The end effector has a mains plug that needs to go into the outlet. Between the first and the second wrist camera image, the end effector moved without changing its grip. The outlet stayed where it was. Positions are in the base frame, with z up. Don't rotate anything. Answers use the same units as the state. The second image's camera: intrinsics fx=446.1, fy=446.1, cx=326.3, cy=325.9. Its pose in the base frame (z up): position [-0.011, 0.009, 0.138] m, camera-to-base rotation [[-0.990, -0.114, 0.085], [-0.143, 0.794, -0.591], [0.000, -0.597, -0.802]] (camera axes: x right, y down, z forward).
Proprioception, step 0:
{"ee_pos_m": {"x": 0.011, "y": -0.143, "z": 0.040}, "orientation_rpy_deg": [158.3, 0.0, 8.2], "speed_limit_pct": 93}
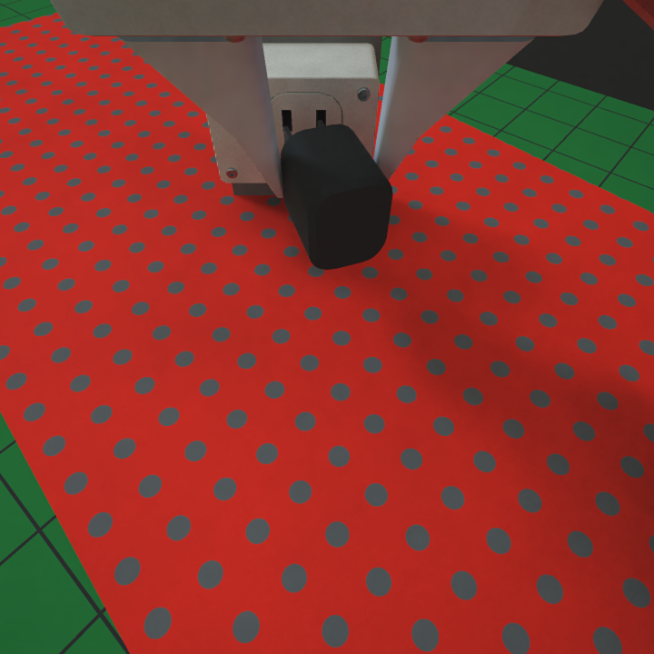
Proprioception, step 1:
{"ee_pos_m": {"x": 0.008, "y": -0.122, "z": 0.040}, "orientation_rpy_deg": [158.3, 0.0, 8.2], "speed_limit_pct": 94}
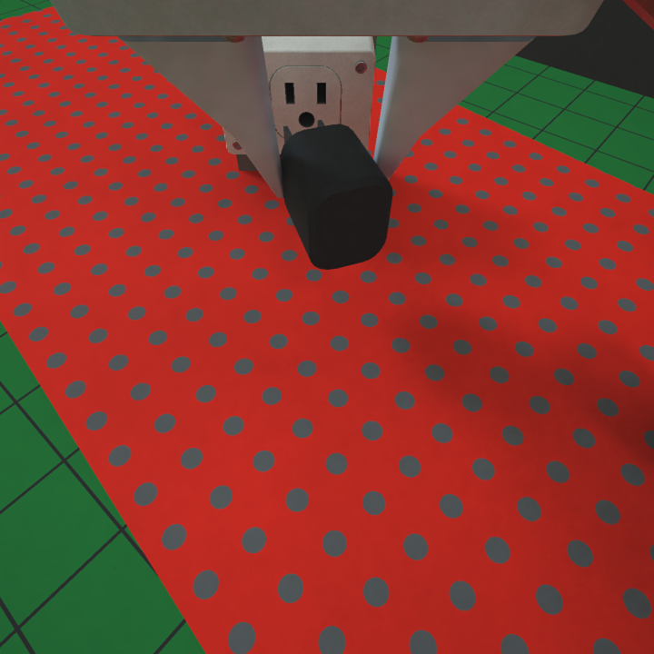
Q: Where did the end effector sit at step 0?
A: {"x": 0.011, "y": -0.143, "z": 0.040}

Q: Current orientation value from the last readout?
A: [158.3, 0.0, 8.2]

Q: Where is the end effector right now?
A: {"x": 0.008, "y": -0.122, "z": 0.040}
